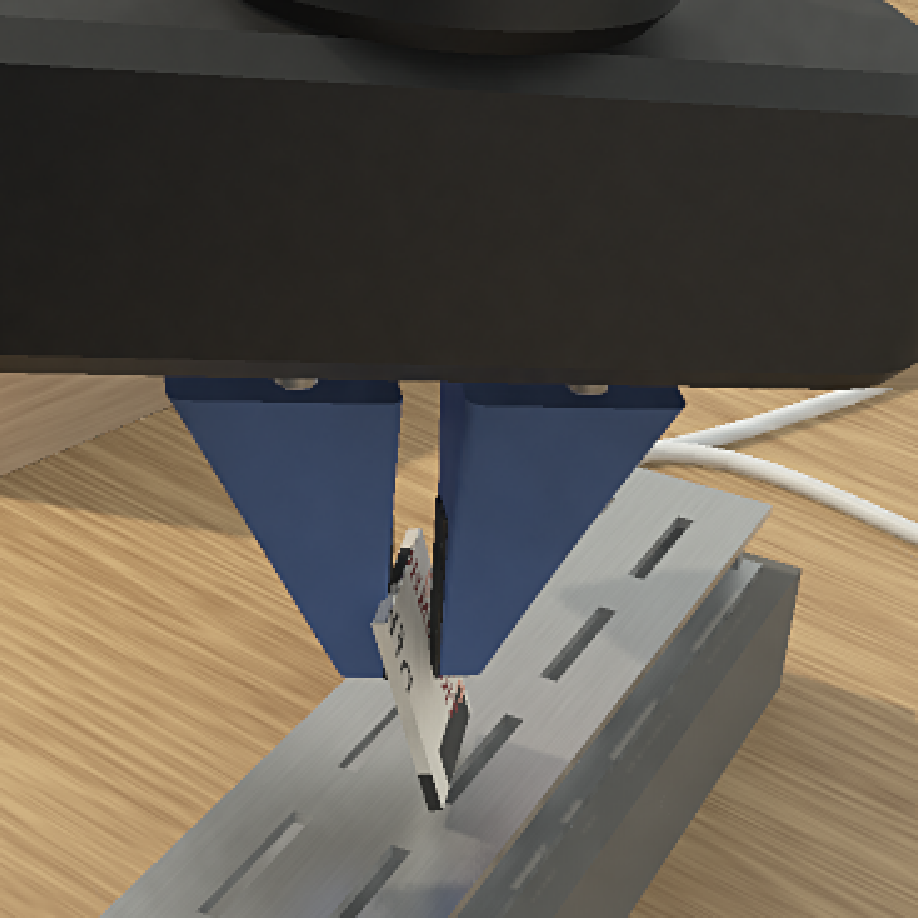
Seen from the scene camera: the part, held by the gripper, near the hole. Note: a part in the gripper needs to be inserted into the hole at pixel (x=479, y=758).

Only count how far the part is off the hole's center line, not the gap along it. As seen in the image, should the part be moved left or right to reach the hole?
Right

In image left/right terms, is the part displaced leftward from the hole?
Yes

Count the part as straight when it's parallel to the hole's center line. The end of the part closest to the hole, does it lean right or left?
It leans right.

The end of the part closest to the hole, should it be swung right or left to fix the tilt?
It should be swung left.

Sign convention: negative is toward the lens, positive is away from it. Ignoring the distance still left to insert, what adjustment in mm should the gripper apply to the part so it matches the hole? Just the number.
5.1

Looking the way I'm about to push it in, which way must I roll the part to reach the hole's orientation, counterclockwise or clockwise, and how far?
Clockwise, 16°.

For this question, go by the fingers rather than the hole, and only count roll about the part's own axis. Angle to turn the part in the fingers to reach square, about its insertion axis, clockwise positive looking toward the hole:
-19°

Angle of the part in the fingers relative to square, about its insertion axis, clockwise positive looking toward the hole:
+19°

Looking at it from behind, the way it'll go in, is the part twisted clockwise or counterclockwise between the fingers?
clockwise
